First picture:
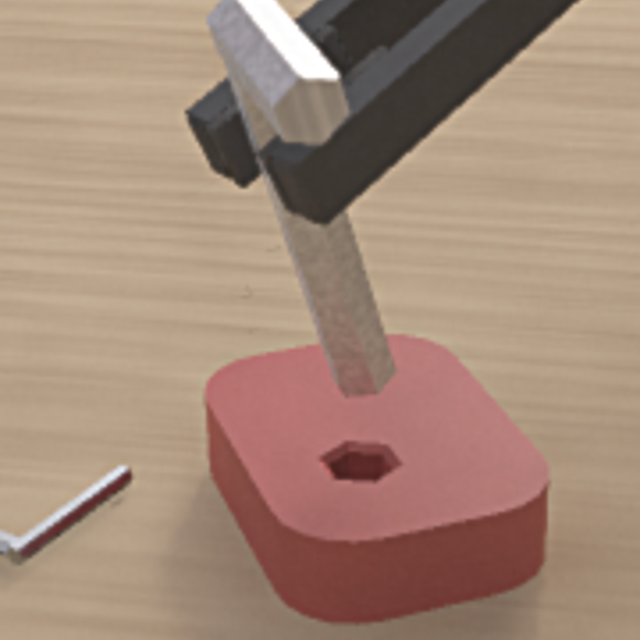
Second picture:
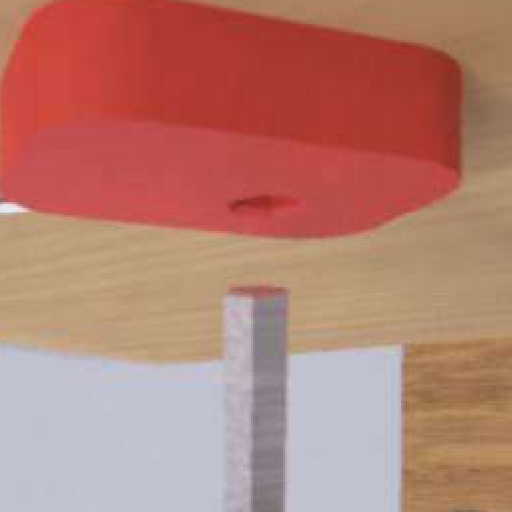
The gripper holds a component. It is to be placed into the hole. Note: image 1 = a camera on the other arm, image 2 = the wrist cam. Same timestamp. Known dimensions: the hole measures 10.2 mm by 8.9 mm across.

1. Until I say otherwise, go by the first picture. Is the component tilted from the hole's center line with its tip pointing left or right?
right

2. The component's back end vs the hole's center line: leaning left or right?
left

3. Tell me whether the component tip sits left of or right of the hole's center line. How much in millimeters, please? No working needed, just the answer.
1.1 mm right

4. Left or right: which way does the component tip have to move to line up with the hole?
left

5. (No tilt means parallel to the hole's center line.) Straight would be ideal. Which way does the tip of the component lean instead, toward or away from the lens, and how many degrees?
Away from the lens, 13°

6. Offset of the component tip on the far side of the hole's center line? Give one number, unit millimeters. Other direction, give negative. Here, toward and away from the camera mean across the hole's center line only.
3.0

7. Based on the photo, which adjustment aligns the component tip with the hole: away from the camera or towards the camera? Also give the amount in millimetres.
3.0 mm towards
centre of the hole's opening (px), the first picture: (360, 461)
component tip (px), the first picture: (365, 378)
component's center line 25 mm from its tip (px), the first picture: (322, 247)
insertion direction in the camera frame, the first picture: [0.00, 0.88, 0.48]
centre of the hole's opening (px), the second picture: (267, 207)
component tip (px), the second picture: (256, 288)
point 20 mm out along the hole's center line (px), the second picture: (266, 345)
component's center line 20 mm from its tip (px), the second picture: (255, 425)
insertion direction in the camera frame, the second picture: [0.01, -1.00, 0.03]
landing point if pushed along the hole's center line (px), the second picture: (257, 201)
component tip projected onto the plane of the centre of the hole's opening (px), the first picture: (367, 450)
